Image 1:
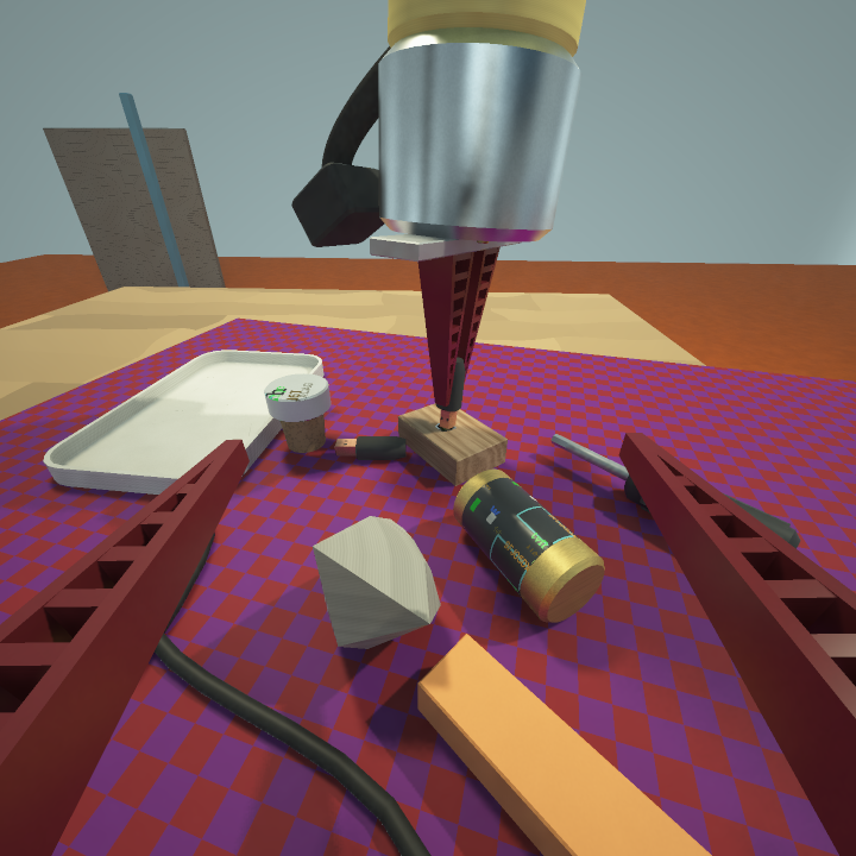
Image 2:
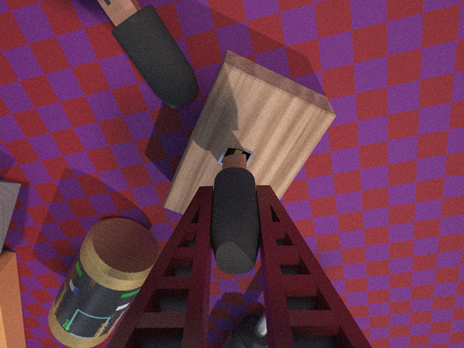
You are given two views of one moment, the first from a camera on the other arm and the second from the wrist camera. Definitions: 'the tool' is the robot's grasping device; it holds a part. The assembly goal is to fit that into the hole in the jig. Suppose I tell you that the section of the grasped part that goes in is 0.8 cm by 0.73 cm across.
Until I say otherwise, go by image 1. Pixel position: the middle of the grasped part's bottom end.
[446, 425]

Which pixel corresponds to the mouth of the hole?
[445, 426]

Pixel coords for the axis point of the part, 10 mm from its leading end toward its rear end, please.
[448, 409]

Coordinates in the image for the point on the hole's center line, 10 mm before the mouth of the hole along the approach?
[445, 411]

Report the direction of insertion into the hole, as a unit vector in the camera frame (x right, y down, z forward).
[-0.01, 0.85, 0.53]

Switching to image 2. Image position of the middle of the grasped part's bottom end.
[234, 164]

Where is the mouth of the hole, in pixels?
[235, 159]

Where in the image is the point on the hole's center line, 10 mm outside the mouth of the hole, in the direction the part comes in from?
[233, 176]

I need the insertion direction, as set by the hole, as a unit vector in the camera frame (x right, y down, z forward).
[0.06, -0.54, 0.84]

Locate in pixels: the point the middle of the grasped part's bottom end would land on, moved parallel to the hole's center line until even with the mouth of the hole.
[234, 162]

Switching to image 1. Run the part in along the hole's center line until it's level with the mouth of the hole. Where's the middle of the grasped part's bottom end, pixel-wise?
[446, 427]

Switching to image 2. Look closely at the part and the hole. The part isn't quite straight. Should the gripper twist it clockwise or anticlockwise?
clockwise

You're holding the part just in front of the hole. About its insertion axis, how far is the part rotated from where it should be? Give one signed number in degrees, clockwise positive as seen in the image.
-25°

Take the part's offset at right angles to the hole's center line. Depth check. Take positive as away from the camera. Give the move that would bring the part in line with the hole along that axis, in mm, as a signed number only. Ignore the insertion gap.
-1.2

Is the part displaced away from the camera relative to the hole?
Yes

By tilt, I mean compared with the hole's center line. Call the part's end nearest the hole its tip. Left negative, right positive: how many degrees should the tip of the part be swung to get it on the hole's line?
4°

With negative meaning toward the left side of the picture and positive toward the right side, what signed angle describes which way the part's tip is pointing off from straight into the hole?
-4°
